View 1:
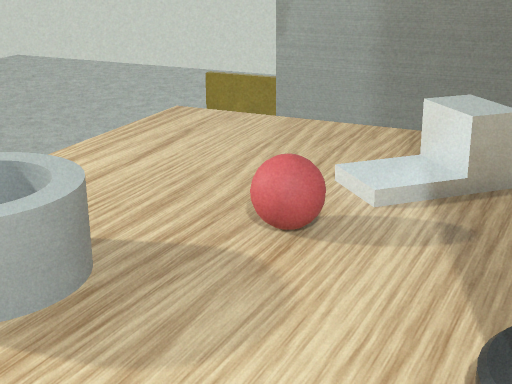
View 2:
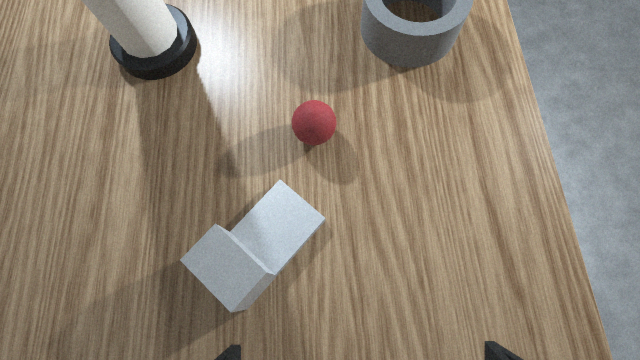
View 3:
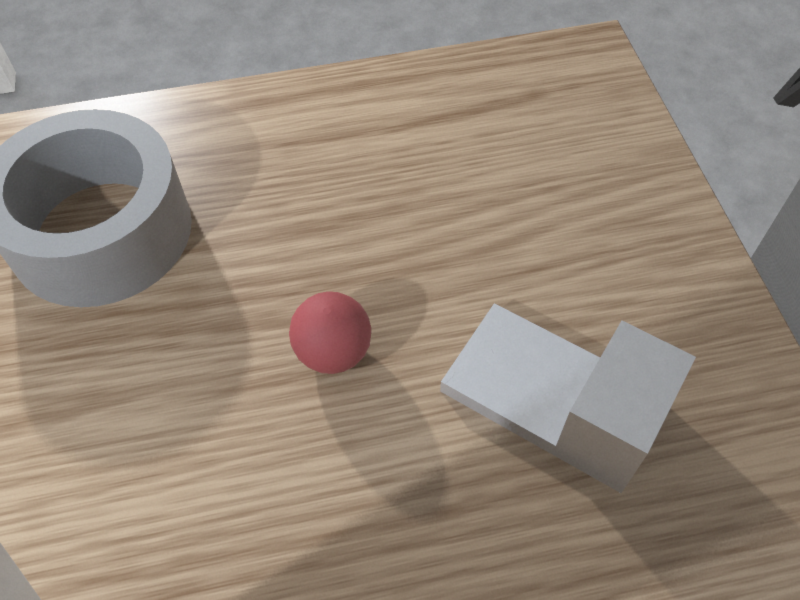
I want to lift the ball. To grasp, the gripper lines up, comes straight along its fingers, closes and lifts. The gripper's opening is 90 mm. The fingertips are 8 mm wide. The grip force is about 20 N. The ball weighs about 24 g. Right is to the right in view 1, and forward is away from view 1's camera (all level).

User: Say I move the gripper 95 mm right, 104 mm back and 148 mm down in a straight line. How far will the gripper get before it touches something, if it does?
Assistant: About 167 mm
